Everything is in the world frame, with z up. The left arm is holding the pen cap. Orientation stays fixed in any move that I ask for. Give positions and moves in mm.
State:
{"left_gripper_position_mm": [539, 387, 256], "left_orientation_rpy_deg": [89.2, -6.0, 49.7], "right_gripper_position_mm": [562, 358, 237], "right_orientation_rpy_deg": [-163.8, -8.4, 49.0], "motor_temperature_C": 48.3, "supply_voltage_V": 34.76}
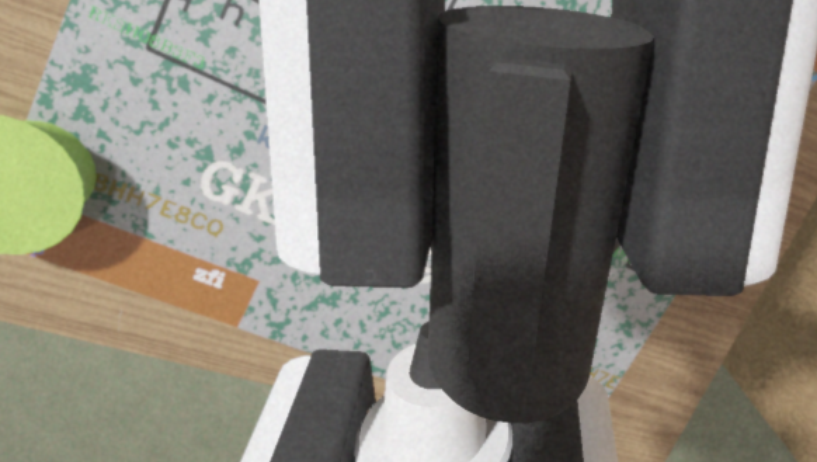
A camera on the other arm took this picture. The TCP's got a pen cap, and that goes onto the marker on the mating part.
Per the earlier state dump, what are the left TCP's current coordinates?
[539, 387, 256]
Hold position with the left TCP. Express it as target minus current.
[0, 0, 0]
